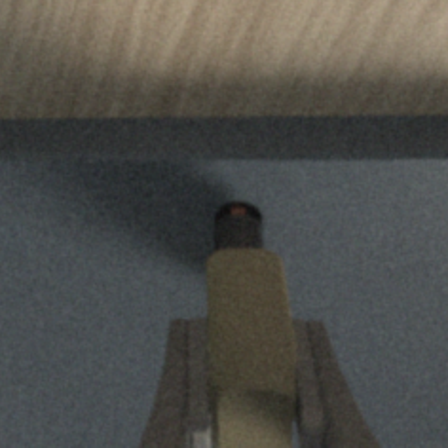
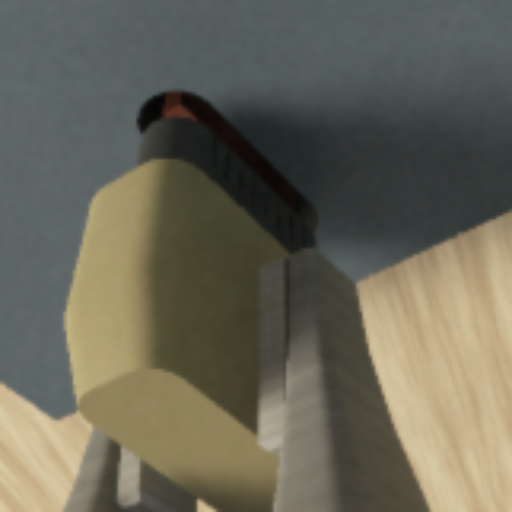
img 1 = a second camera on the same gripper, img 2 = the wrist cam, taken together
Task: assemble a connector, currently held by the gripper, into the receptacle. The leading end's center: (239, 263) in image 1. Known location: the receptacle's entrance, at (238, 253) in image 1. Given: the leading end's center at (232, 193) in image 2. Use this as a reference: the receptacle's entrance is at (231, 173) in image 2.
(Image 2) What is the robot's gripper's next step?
It's lined up and straight, so guide it straight in.
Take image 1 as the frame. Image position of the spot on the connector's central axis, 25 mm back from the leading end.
(255, 442)
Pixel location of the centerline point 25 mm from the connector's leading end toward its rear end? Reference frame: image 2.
(208, 452)
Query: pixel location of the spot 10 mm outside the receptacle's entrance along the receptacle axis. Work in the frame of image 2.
(223, 258)
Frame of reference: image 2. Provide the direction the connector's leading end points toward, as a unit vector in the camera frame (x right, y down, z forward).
[0.05, -0.65, 0.75]
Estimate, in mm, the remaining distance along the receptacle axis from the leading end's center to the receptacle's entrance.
2.2 mm
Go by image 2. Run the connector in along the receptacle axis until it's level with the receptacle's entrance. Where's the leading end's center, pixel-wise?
(233, 176)
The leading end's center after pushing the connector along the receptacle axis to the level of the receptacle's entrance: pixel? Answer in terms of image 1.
(238, 251)
